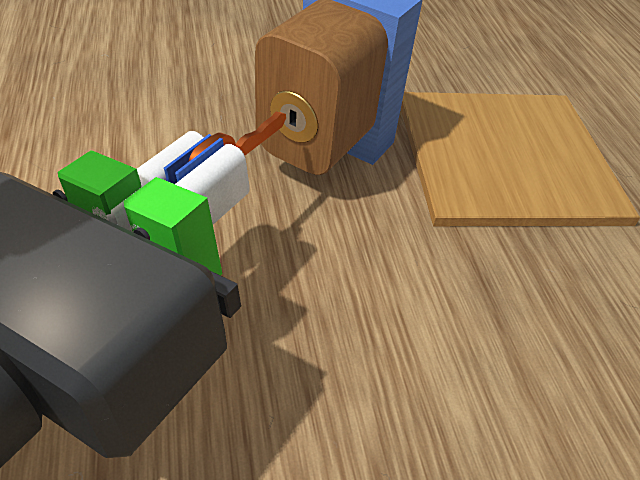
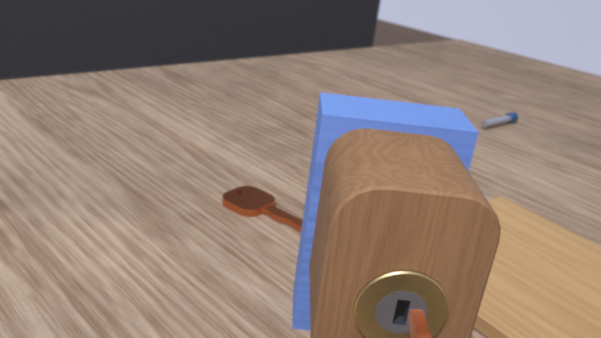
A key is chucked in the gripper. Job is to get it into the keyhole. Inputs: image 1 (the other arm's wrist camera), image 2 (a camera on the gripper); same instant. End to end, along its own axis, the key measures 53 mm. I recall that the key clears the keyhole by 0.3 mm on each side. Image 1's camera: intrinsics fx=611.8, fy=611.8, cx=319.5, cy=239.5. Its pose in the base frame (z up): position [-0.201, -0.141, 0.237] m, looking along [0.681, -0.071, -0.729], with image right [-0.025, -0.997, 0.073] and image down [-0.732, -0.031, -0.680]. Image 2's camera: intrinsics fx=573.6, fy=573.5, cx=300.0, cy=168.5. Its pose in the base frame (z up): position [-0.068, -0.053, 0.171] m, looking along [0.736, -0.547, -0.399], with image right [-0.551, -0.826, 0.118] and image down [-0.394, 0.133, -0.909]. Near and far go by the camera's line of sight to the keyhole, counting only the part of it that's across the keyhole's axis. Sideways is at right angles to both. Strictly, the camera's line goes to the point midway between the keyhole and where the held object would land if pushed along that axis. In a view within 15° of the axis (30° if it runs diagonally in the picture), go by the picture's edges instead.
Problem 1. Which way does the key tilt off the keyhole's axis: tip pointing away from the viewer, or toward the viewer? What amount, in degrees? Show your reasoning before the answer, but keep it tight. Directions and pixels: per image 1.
If it were straight, the key would be seen about 47° from end-on
It's seen about 46° from end-on
Its back end leans 47 - 46 = 1° toward the viewer, so its tip points away from the viewer
Answer: away, 1°
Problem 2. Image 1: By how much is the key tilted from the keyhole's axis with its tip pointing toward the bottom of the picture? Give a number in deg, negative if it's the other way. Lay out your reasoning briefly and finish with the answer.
Tip at (283, 115)
20 mm back along its center line: (252, 138)
If it were straight, that would be at (253, 139)
The difference has a component of 1.5 px toward the top of the picture
At about 2.7 px/mm, that's 1.5 / 2.7 = 0.6 mm
Its back end leans asin(0.6 / 20) = 2° that way, so its tip points toward the bottom of the picture
Answer: 2
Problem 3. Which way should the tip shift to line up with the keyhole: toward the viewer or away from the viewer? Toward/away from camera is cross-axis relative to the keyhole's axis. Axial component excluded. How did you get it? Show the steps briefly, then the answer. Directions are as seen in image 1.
Image 1: tip at (283, 115), keyhole at (292, 118)
Image 2: tip at (414, 312), keyhole at (401, 312)
Let g be the gap along the axis, d the offset away from image 1's camera, and s the offset downward in image 1
s ≈ -3.3 mm
In image 1 it looks 2.3 mm out along the axis: 0.73 g + 0.68 d + 0.01 s = 2.3
In image 2 it looks 2.9 mm across the axis (right is positive): -0.86 d + 0.51 s = 2.9
Solving: g = 8.2 mm, d = -5.3 mm
Answer: away
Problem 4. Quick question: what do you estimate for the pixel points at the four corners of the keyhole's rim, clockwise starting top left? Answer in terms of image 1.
(289, 109), (296, 112), (295, 126), (289, 123)
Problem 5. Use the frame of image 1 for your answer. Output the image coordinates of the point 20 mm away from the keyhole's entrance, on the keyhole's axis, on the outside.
(264, 141)
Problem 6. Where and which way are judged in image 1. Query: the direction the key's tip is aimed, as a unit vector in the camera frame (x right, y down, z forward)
[0.54, -0.56, 0.63]
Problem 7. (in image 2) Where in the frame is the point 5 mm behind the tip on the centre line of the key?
(418, 326)
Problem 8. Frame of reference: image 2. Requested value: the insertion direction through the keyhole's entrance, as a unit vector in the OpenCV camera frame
[0.00, -0.40, 0.92]
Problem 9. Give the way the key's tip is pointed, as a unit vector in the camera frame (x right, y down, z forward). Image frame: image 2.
[0.01, -0.37, 0.93]
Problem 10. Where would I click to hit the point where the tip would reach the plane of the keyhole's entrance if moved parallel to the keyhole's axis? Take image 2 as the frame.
(408, 291)
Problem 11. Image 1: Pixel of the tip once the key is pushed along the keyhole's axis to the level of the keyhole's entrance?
(294, 105)
